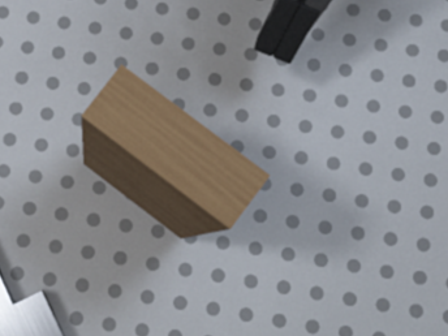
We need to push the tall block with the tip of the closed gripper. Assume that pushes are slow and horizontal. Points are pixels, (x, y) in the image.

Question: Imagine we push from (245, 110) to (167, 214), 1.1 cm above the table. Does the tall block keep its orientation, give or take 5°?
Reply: No.
